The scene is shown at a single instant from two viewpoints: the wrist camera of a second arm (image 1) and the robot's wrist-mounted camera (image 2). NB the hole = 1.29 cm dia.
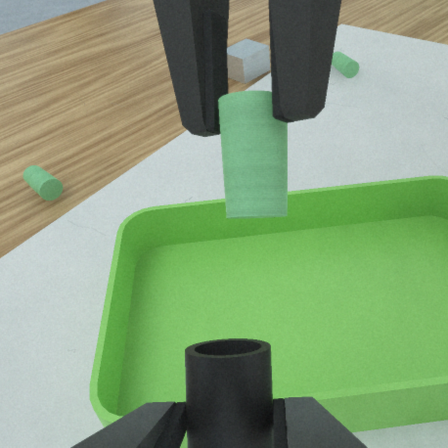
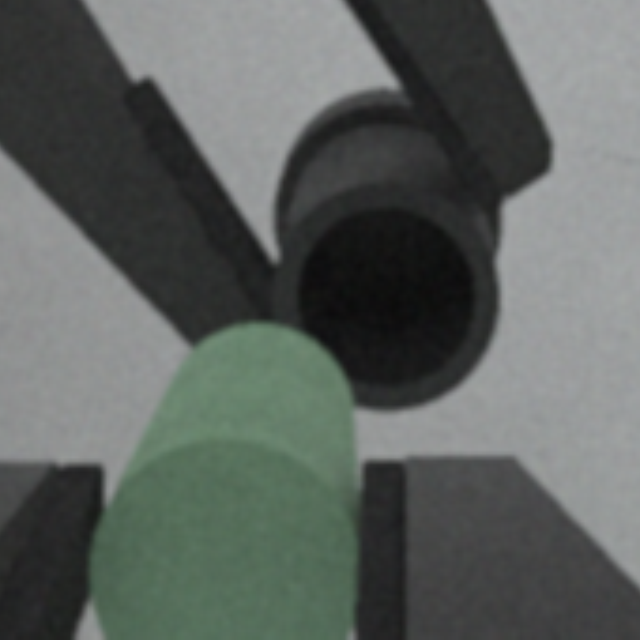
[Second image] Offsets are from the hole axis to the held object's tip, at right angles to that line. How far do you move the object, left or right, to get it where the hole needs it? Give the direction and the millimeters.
7.3 mm right
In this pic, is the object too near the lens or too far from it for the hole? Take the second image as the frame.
Too far
